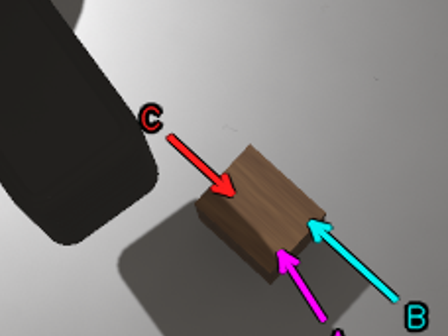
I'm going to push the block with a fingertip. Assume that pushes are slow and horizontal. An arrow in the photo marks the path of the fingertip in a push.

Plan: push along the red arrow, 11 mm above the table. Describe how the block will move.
It slides along with almost no turn.
